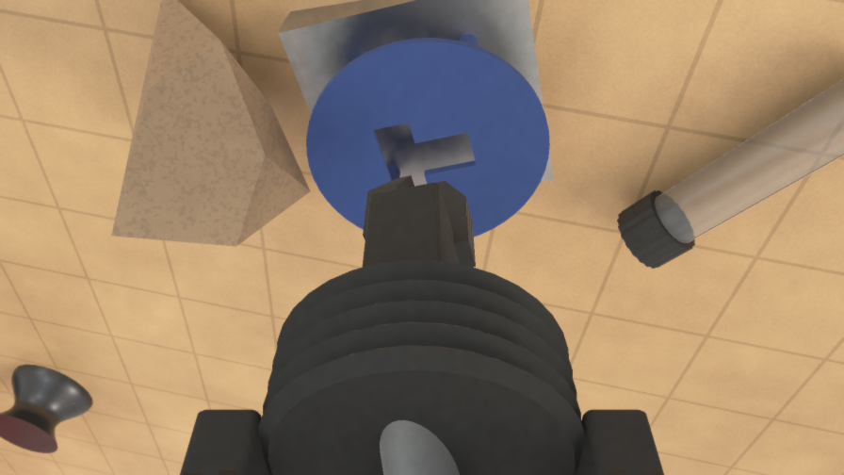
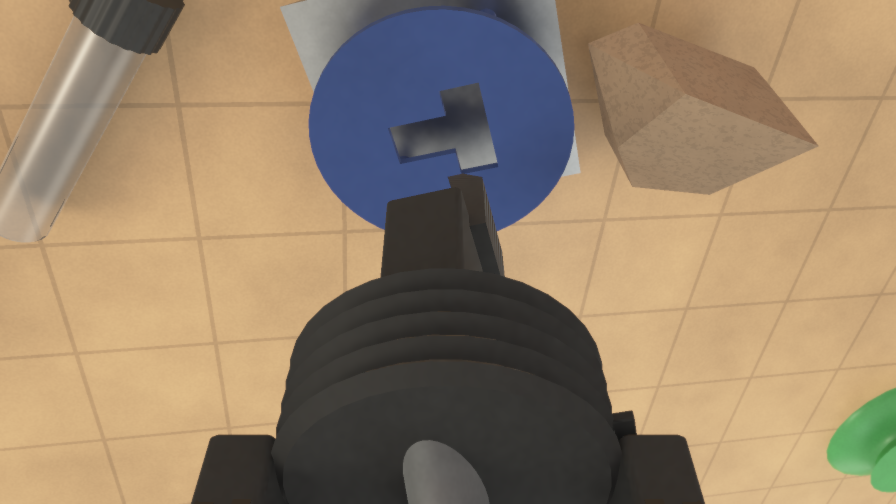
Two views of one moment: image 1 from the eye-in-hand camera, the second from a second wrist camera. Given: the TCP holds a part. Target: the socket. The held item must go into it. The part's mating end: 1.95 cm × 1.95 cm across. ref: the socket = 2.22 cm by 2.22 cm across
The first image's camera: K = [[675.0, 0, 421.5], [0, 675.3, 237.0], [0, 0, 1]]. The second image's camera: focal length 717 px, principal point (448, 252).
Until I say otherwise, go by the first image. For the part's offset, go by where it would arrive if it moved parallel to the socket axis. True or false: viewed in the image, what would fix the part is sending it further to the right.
True

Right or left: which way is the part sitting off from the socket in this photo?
left

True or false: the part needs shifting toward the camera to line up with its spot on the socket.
False

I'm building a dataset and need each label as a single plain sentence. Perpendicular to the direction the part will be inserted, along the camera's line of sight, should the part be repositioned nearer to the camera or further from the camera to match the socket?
It should be repositioned further from the camera.
